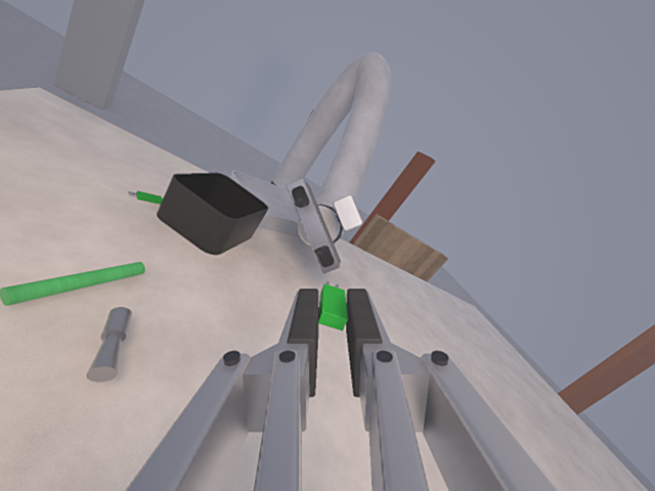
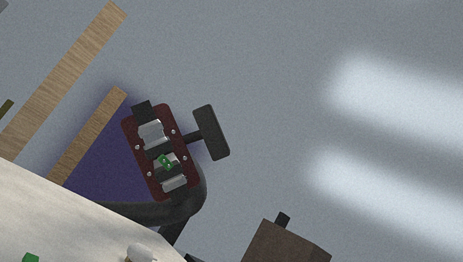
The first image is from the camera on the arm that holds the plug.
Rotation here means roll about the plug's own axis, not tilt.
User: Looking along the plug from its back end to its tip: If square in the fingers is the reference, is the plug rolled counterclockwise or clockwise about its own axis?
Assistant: clockwise

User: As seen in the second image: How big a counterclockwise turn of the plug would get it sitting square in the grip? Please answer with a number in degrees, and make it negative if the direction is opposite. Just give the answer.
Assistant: -19
